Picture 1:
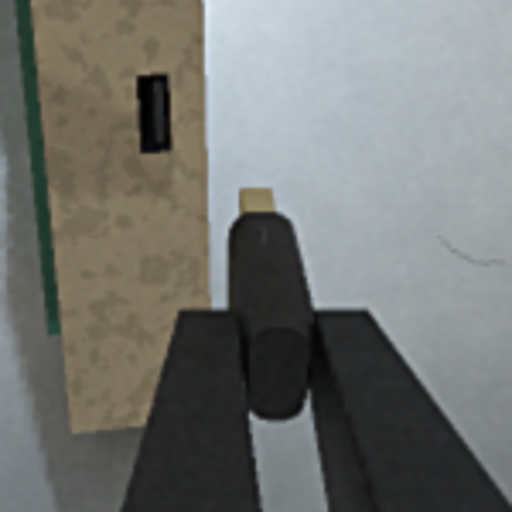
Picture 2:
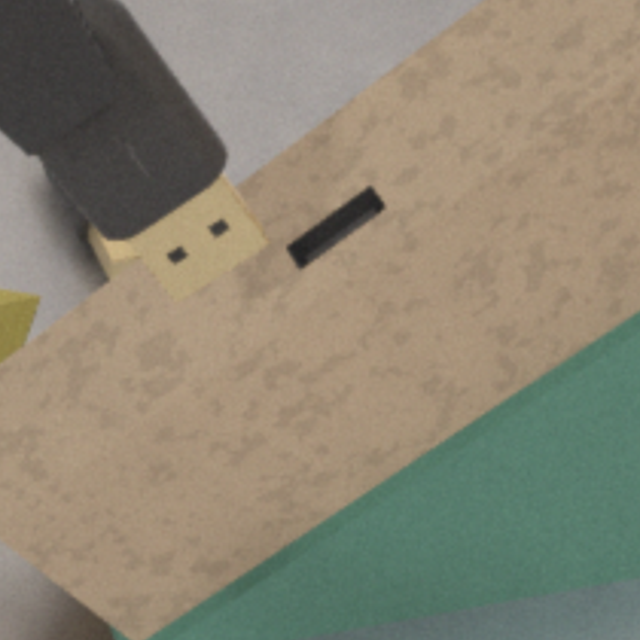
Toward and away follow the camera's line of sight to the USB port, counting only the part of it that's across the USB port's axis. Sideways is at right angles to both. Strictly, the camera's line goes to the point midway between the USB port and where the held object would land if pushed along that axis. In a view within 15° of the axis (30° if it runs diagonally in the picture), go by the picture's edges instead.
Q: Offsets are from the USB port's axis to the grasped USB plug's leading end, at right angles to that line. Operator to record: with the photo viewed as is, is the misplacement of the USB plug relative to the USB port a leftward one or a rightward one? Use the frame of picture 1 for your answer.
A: Rightward
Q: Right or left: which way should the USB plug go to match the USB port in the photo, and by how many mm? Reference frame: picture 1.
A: Left, 7.2 mm
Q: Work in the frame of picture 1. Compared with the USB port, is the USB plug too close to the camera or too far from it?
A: Too far
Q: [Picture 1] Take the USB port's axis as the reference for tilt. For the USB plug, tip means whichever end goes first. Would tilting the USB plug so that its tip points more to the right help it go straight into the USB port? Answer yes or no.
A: no
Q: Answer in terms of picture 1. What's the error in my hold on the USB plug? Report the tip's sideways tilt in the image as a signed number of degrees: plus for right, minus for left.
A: 6°
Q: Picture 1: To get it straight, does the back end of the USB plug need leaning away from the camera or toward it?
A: Away from the camera
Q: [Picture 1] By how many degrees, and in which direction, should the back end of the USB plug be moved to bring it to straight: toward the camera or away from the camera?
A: 5°, away from the camera
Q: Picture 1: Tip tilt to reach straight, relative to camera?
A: 5° toward the camera.
